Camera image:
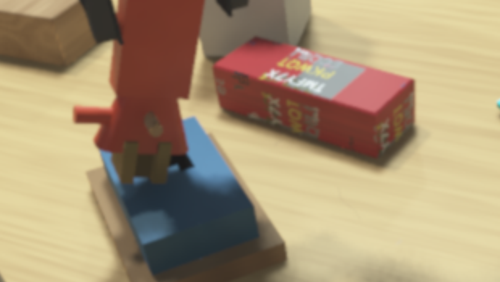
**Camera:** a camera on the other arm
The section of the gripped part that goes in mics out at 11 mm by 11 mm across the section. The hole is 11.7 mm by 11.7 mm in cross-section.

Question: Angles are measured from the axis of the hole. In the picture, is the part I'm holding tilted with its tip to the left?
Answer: Yes

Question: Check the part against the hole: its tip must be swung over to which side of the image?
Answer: Right

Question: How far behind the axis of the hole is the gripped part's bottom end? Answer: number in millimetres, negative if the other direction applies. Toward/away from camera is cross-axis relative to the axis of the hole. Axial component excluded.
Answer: -7

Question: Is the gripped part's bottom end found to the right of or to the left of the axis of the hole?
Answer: Left

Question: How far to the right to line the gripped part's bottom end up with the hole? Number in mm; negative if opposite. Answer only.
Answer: 7

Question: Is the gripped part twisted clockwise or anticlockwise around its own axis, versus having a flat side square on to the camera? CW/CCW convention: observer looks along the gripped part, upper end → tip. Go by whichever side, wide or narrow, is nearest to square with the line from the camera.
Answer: Anticlockwise

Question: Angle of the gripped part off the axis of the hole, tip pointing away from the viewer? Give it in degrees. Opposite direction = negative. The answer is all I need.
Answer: -5

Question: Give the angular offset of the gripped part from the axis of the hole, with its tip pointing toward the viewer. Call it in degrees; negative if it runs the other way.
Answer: 5

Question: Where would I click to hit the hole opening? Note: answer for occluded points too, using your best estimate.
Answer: (166, 162)

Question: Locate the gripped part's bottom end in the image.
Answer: (137, 173)

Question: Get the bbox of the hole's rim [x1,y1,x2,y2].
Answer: [138, 144, 193, 180]

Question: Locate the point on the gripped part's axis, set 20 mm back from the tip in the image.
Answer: (148, 97)

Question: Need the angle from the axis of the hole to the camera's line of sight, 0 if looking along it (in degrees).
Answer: 56

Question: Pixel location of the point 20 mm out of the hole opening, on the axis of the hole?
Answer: (149, 94)

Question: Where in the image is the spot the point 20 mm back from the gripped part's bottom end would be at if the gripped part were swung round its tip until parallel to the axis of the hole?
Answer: (118, 103)

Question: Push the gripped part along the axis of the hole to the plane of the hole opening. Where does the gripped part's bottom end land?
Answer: (140, 183)
